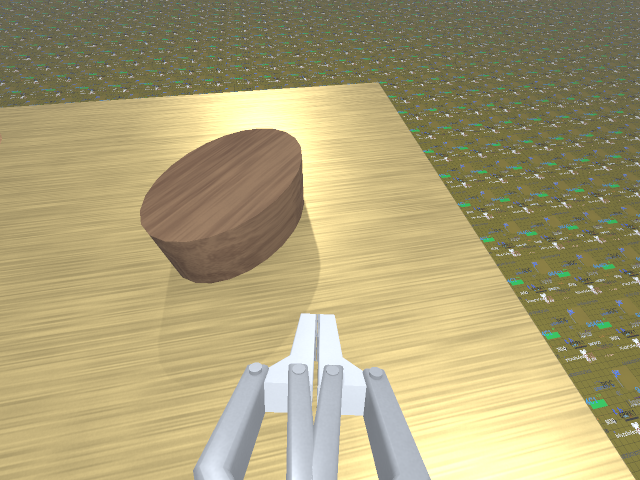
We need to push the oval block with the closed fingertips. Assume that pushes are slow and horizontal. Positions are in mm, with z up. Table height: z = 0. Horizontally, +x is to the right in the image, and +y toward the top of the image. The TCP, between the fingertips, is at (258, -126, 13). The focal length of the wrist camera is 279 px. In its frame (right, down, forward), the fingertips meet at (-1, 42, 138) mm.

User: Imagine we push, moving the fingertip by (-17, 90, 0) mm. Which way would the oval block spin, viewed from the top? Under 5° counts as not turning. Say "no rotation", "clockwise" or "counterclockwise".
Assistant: counterclockwise

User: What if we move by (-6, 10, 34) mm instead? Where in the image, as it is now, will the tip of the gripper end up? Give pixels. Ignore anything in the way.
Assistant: (305, 273)

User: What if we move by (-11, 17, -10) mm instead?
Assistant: (297, 300)

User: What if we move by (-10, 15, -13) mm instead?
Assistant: (299, 306)
